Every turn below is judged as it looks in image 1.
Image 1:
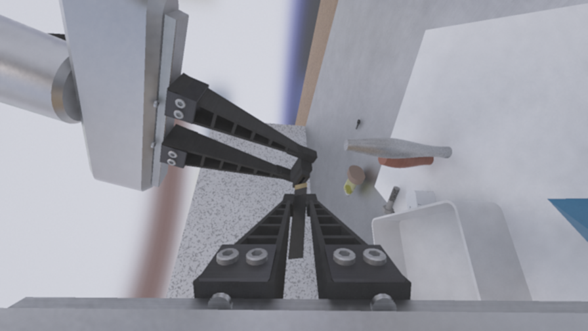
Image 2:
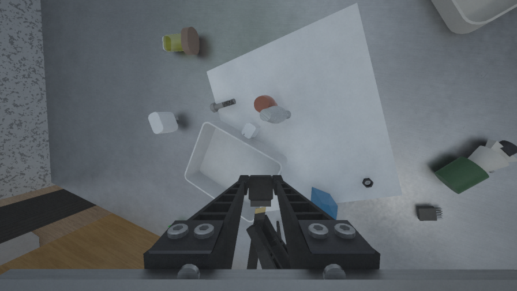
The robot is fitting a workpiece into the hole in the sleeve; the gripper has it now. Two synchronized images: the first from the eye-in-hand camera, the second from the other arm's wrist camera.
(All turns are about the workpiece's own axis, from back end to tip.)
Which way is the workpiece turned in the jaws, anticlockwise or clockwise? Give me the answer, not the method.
anticlockwise
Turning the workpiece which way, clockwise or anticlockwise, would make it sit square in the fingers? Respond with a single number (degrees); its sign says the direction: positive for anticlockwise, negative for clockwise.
-27.2
